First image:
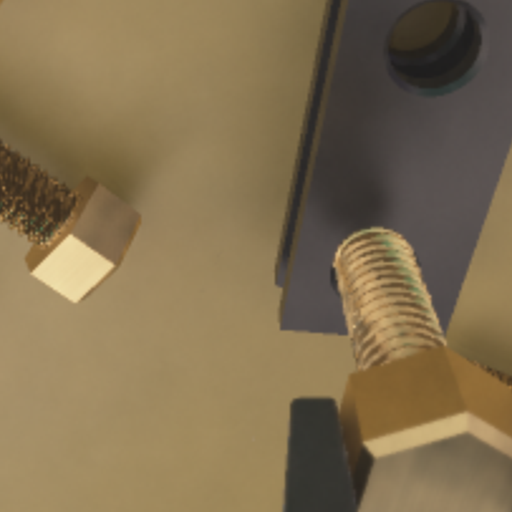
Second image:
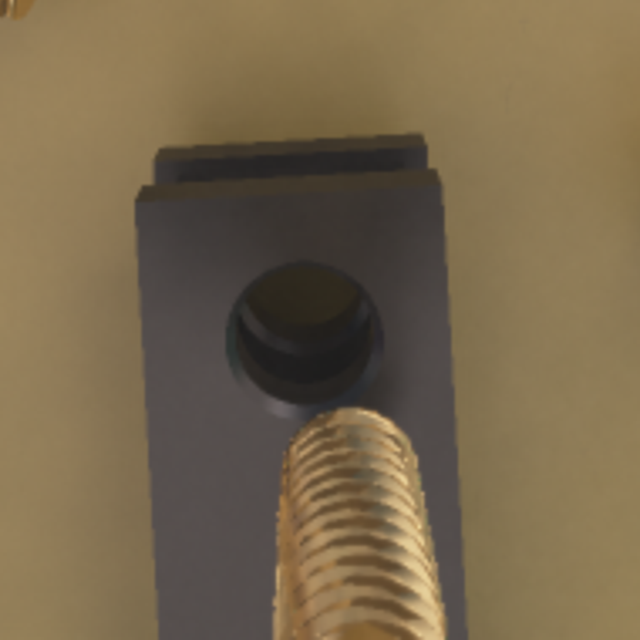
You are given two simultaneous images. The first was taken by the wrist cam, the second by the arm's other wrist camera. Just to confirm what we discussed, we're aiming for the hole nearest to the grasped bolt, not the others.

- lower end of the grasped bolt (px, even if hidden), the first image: (372, 257)
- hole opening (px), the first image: (374, 273)
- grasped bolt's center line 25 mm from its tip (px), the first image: (398, 345)
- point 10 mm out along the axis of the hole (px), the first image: (383, 303)
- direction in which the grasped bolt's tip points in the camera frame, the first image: [-0.02, -0.48, 0.88]
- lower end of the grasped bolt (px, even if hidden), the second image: (349, 471)
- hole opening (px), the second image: (304, 340)
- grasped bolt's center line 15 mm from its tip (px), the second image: (355, 567)
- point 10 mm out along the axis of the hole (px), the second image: (304, 385)
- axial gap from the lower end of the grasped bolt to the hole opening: 9 mm
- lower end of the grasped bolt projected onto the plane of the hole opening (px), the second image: (345, 425)
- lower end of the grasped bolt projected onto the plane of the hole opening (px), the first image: (365, 231)
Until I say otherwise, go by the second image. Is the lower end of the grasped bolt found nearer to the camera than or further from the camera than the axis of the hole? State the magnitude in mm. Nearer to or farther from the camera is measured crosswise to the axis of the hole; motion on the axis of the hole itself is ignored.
11 mm further
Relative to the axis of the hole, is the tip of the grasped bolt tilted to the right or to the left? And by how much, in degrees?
0.0°
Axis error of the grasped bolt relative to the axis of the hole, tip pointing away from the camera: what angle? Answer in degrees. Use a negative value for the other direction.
0.0
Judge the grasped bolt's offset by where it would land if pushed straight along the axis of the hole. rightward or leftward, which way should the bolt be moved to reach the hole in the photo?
leftward
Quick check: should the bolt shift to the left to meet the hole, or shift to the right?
It should shift to the left.
